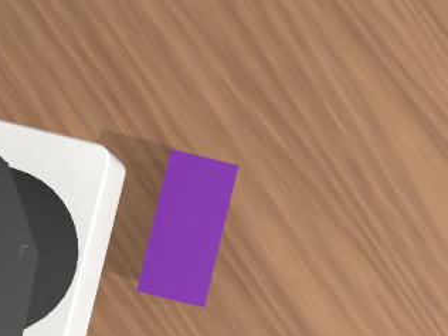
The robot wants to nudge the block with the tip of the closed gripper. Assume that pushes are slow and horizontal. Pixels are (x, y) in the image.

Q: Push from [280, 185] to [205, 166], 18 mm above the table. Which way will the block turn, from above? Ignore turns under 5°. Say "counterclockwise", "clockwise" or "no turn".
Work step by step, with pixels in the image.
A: In the image, it goes mostly left.
The center of mass is at [188, 228].
The push's line passes above the center of mass.
Pushing left, above the center of mass, turns it counterclockwise.
Answer: counterclockwise
